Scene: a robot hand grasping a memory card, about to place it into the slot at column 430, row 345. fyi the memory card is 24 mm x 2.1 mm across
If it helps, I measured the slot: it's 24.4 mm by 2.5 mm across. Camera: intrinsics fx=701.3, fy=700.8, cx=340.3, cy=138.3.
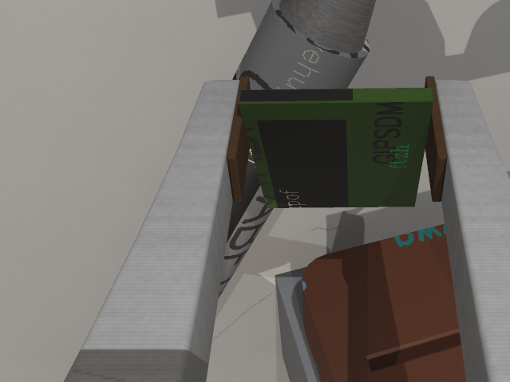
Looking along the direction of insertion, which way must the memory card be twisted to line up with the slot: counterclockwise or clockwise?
counterclockwise

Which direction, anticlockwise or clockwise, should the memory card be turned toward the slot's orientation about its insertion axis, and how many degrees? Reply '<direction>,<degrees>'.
anticlockwise,18

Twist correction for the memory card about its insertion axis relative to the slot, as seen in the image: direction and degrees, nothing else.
counterclockwise 18°

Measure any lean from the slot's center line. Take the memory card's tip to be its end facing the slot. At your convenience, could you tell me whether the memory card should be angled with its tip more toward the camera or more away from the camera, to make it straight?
Toward

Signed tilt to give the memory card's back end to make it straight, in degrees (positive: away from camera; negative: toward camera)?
+17°

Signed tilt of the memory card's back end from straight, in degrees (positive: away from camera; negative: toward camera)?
-17°

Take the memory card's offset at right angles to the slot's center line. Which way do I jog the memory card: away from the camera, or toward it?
toward

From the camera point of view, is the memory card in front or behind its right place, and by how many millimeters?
Behind, 3.9 mm

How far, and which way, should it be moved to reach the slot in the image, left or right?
18.0 mm right
